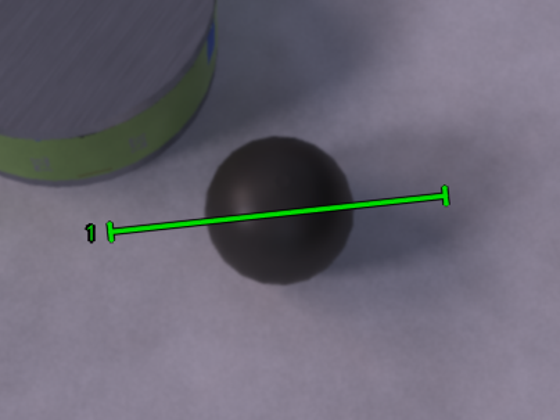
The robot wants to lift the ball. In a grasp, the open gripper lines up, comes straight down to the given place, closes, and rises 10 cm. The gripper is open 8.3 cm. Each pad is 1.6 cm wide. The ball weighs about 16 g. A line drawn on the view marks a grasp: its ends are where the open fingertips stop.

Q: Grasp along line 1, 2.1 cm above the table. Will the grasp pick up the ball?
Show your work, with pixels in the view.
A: Open fingertips: (110, 231) and (445, 195)
Way in: clear.
The fingers overlap it by 1.6 cm from their tips.
Width at the pads: 3.5 cm
Once gripped, the pads press on it about 10° from head-on.
Weight: about 16 g
Center of mass: (279, 210), 0.2 cm horizontally from the middle of where it's gripped
The pads can hold that.
Answer: Yes
